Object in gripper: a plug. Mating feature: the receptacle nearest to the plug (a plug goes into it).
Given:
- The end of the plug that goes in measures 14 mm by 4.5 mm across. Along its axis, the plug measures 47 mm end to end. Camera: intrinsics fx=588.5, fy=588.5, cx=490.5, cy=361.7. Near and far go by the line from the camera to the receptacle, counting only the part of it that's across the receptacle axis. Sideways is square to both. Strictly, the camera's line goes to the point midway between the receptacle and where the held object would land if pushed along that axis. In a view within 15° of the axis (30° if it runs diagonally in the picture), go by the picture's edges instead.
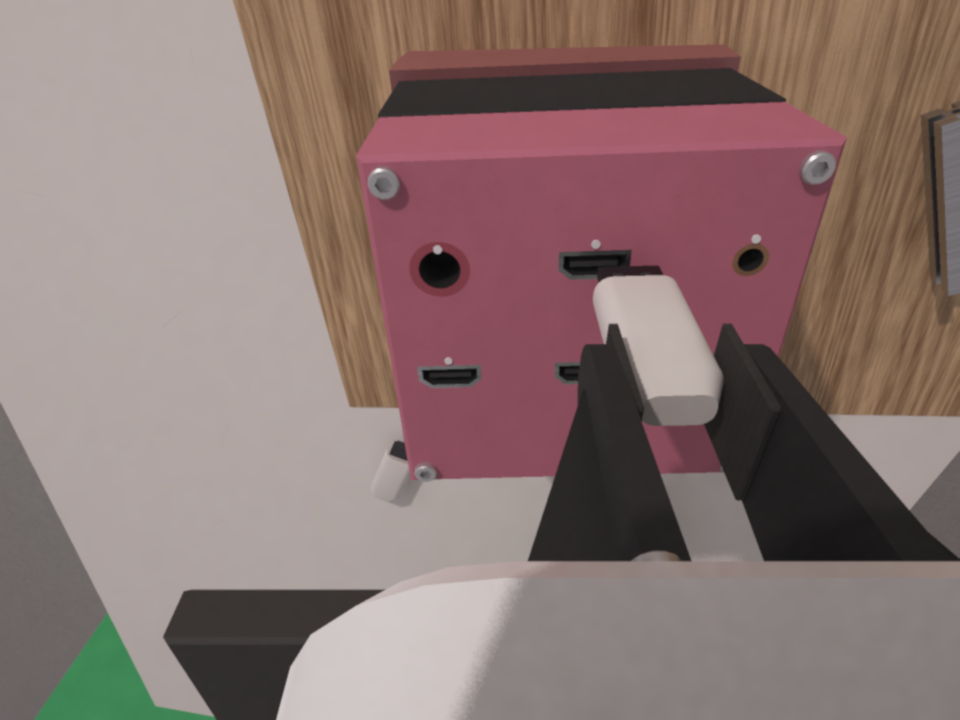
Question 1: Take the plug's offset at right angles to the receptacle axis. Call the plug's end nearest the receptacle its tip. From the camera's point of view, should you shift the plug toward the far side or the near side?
The near side
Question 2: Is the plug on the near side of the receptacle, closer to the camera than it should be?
No
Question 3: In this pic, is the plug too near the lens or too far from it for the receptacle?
Too far
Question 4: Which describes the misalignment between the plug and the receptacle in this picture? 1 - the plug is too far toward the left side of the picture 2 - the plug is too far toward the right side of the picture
2
